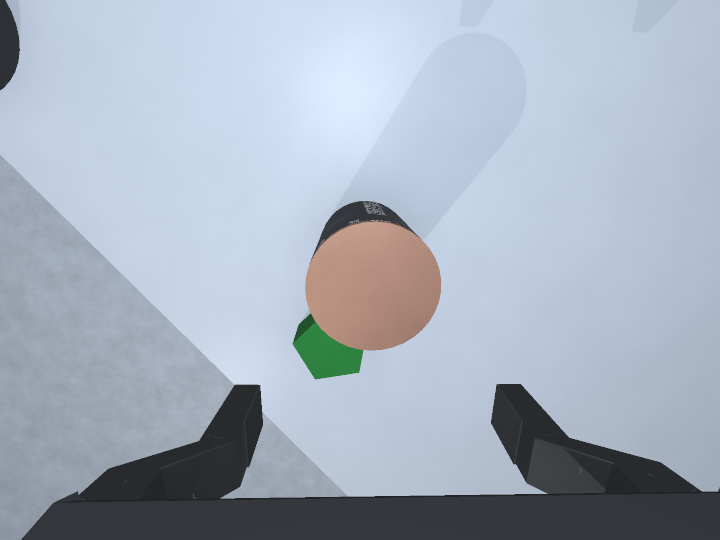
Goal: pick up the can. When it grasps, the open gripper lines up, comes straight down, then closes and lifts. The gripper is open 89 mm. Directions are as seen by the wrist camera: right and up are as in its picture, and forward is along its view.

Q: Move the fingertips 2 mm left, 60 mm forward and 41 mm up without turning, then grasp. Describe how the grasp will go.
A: It's held firmly, and lifts cleanly.
